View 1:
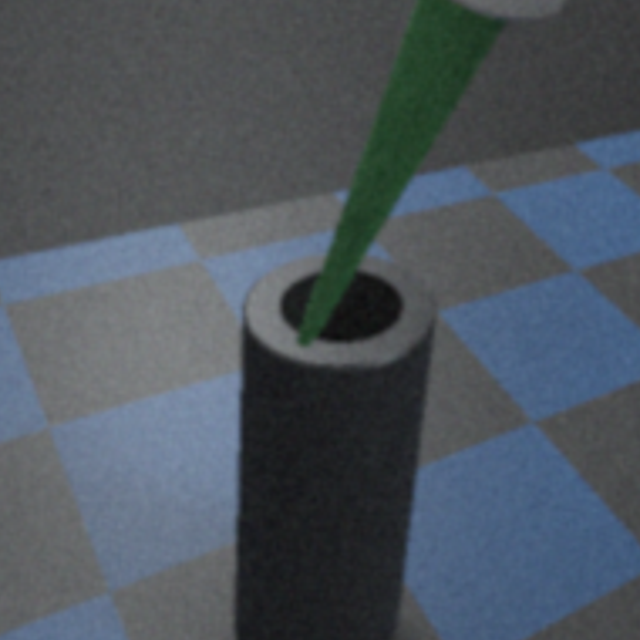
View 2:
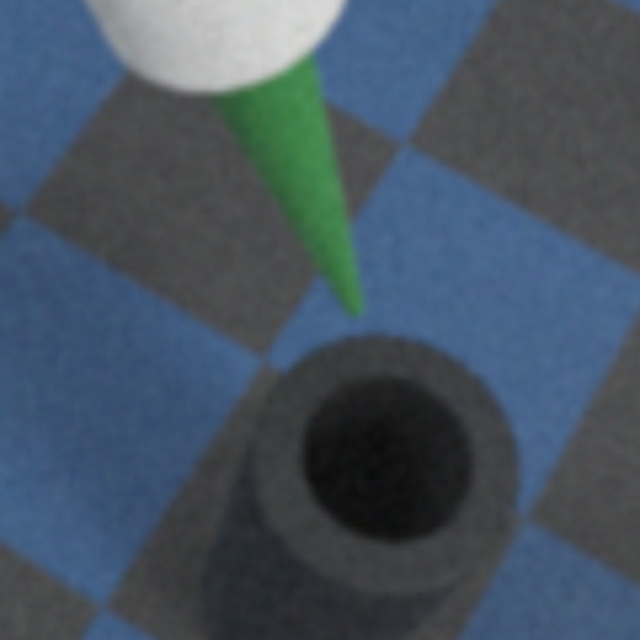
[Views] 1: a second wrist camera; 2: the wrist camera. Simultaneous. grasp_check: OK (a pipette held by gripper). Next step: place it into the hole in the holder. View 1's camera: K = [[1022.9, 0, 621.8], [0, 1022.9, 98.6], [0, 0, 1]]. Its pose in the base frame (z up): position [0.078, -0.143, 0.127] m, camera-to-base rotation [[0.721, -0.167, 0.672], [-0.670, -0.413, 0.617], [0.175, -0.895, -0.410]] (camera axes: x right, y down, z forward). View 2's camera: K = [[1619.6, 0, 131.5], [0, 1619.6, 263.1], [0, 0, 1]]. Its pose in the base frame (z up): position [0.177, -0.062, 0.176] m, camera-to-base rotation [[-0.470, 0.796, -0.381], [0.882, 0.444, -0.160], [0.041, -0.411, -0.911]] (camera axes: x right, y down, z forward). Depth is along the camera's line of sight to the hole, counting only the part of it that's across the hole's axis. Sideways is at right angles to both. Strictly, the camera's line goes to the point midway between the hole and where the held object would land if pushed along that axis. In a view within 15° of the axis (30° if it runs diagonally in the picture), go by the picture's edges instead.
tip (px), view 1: [304, 341]
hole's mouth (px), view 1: [342, 304]
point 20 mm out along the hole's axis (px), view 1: [353, 153]
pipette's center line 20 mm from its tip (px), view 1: [369, 204]
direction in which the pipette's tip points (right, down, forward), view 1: [-0.45, 0.76, 0.47]
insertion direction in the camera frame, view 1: [-0.17, 0.90, 0.41]
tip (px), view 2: [354, 307]
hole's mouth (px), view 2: [387, 457]
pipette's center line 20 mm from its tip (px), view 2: [310, 198]
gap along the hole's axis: 3.7 mm
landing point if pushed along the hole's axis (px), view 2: [347, 324]
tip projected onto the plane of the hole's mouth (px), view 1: [302, 369]
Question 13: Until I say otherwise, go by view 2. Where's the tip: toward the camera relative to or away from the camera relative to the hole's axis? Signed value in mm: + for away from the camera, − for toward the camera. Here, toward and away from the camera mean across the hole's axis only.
8.9
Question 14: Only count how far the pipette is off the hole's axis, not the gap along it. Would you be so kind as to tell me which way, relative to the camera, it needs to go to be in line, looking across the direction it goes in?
Toward the camera
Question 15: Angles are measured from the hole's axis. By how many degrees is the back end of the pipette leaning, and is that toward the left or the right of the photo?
16°, toward the left.
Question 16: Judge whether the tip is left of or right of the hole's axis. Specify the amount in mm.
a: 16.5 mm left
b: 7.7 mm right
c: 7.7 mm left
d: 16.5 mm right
c
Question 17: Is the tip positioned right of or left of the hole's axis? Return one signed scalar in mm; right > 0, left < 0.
-7.7
